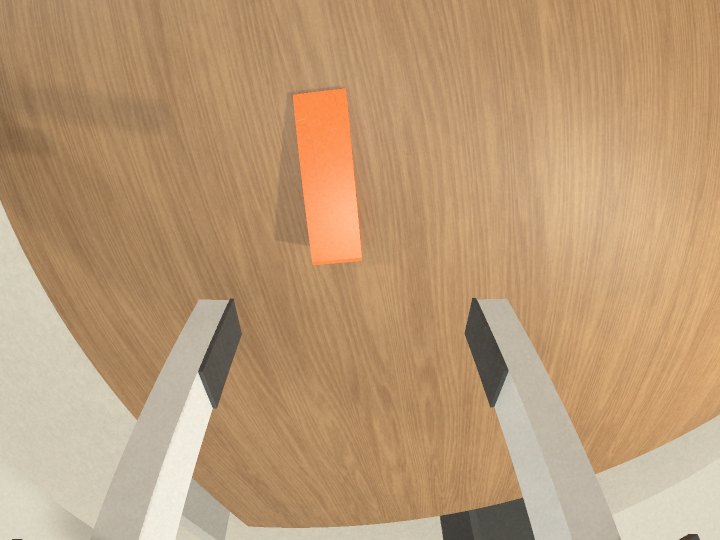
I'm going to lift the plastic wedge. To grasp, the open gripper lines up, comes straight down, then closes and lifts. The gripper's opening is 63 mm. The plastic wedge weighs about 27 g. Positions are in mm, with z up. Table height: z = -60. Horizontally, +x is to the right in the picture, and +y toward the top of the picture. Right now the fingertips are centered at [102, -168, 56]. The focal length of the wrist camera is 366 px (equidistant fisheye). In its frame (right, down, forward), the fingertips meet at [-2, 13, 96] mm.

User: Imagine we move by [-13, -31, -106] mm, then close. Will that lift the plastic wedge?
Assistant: Yes.
